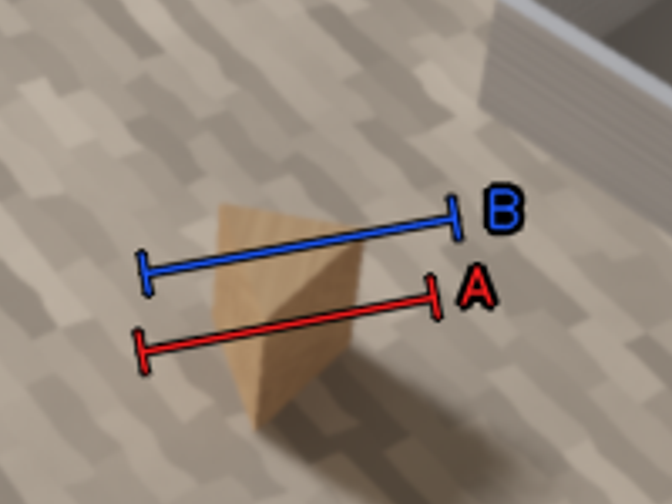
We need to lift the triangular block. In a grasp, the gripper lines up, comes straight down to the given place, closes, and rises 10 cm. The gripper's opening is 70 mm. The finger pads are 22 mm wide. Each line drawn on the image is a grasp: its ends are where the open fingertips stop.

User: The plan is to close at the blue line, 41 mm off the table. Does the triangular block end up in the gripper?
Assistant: No
